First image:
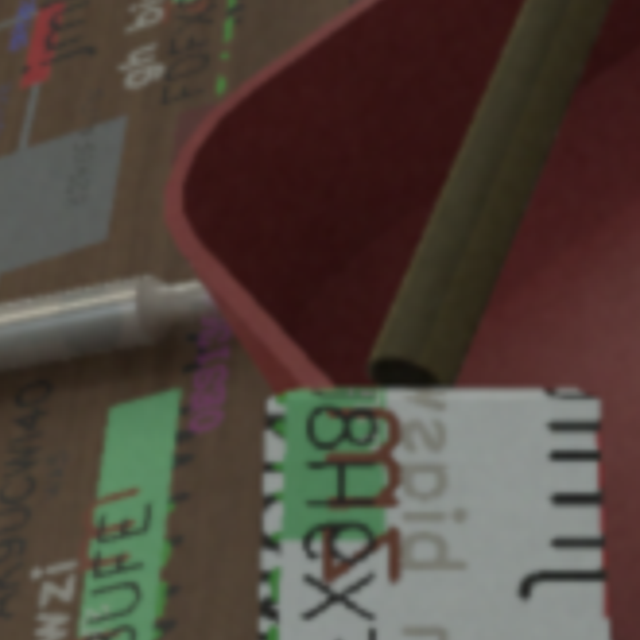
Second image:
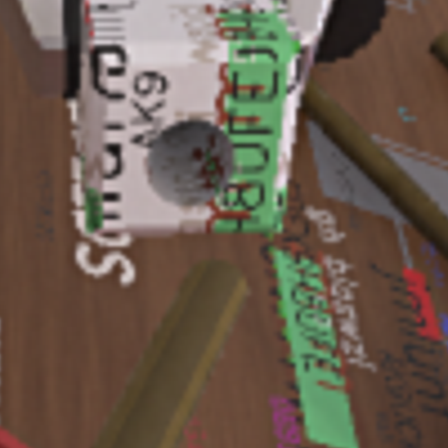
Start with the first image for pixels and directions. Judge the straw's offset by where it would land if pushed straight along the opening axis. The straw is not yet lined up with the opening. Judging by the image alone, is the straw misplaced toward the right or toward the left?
Toward the left
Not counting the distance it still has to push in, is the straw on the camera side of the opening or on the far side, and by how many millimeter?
On the far side, 9.2 mm.
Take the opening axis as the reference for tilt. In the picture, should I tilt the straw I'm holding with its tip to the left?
No
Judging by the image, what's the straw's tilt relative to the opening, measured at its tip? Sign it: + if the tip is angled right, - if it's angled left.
-20°
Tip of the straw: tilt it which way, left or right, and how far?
20° to the right
